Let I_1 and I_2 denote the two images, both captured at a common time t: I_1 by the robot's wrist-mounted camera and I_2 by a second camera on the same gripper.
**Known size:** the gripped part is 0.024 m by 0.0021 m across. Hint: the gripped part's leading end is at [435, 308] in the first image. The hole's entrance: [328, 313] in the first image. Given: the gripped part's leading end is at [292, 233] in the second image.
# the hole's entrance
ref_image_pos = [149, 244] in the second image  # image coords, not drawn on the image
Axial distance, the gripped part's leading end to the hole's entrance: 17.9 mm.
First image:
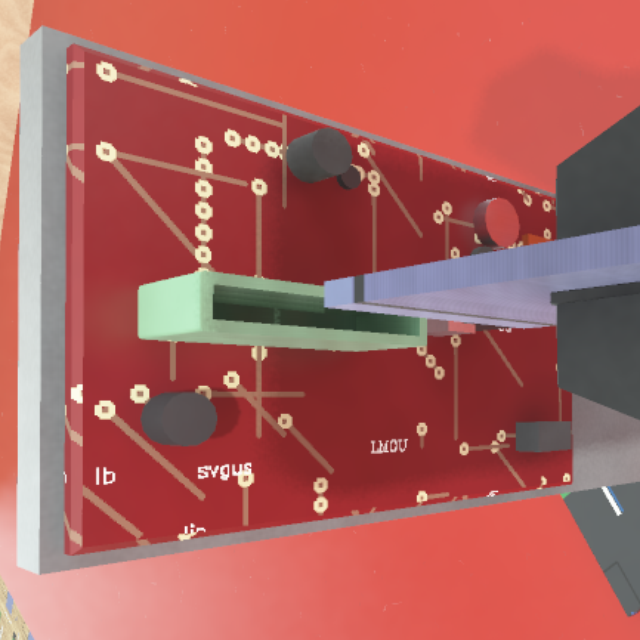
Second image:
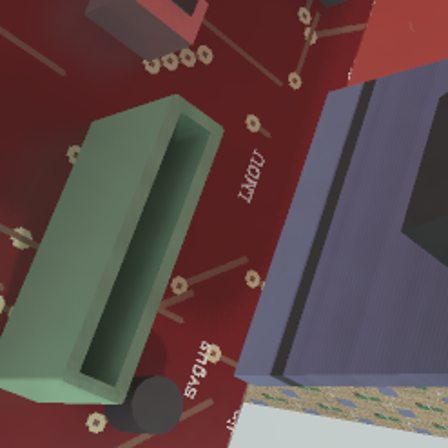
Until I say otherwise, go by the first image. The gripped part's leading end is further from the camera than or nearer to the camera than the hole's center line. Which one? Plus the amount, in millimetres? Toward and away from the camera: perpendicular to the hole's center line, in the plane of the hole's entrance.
nearer, 0.6 mm
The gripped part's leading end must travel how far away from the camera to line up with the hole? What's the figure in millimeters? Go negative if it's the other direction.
0.6
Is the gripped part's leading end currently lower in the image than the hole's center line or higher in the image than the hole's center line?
lower
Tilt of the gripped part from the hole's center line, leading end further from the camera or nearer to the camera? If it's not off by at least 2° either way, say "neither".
neither
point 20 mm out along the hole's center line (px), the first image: [454, 296]
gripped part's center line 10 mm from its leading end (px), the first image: [513, 298]
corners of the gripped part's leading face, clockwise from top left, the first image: [323, 281], [522, 308], [522, 328], [323, 307]
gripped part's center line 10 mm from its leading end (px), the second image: [387, 218]
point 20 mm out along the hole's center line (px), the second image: [302, 219]
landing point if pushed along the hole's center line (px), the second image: [156, 254]
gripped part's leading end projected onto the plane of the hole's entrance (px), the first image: [325, 321]
